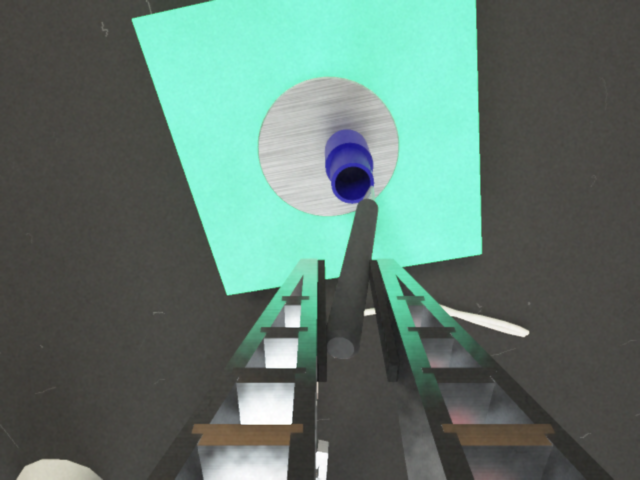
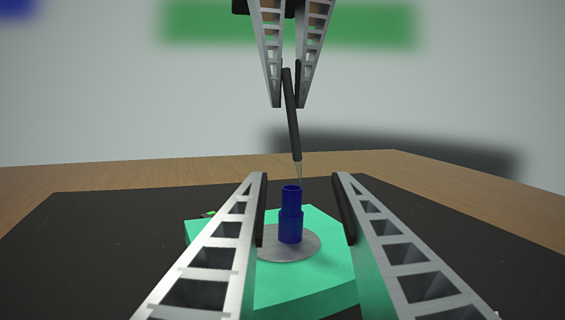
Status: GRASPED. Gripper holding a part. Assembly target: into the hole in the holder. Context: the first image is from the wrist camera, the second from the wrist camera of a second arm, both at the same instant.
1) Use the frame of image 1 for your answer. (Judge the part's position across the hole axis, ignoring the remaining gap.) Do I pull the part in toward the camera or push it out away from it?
Pull it in toward the camera, 3 mm.
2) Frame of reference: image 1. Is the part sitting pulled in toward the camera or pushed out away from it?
Pushed out away from the camera, 3 mm.
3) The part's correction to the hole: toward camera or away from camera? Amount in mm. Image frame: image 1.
Toward camera, 3 mm.
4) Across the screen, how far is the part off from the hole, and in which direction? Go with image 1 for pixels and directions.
7 mm to the right
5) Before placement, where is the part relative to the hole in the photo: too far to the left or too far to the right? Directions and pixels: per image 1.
It's too far to the right.
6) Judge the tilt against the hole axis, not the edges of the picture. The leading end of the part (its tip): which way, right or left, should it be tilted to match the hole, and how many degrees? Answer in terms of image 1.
Left, 10°
